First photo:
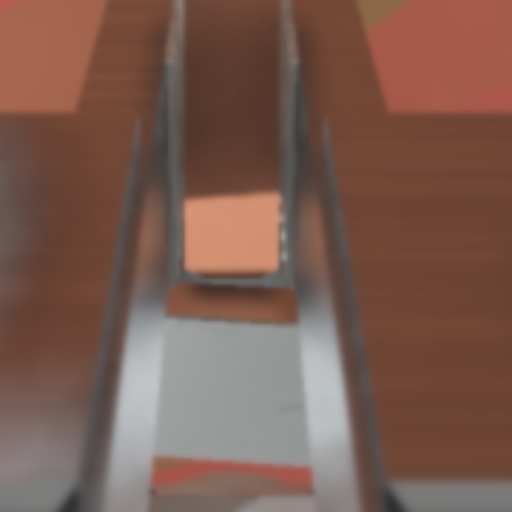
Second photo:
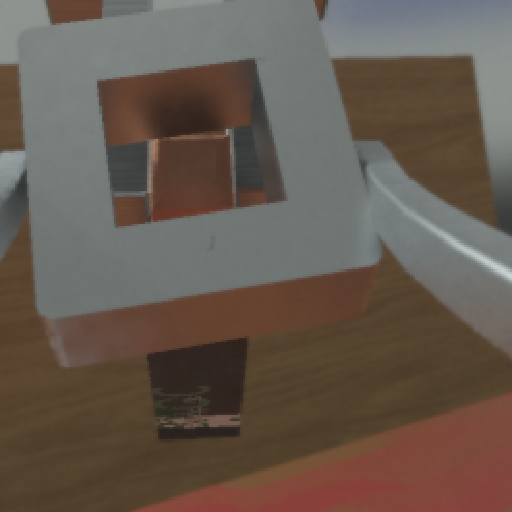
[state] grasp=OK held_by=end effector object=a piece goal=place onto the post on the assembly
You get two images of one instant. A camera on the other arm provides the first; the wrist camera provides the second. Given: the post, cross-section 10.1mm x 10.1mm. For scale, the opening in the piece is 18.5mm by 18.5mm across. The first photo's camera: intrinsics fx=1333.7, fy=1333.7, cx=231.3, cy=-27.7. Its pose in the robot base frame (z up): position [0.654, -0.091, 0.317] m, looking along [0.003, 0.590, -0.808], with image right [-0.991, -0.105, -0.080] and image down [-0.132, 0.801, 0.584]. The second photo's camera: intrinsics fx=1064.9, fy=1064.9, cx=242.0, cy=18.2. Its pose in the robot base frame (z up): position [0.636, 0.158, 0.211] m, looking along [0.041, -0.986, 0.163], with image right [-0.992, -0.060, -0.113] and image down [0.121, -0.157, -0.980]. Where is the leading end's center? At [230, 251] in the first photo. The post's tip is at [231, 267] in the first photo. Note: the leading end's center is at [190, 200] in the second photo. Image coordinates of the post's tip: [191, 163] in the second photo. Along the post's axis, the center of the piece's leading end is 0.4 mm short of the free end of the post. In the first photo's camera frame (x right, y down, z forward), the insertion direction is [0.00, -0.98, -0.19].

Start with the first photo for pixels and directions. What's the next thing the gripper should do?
Turn the piece 8° clockwise, as seen from its tail end. Shift the piece 5.3 mm to the near side. Then slide it straight on.
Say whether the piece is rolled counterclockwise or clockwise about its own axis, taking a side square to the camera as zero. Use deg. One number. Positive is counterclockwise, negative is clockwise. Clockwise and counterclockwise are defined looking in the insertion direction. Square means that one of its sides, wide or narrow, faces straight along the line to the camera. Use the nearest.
8
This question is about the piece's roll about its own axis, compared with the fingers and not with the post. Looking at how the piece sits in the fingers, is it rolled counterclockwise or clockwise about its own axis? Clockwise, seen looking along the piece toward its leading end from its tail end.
counterclockwise
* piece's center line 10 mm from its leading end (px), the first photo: [230, 333]
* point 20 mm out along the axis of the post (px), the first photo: [231, 432]
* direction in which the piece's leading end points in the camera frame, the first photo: [0.00, -0.98, -0.18]
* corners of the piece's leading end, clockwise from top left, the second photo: [33, 98], [302, 60], [368, 316], [56, 371]
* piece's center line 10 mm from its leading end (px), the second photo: [189, 162]
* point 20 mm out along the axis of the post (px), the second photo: [189, 80]
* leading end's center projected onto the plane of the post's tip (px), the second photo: [190, 202]
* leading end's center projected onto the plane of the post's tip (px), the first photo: [230, 248]
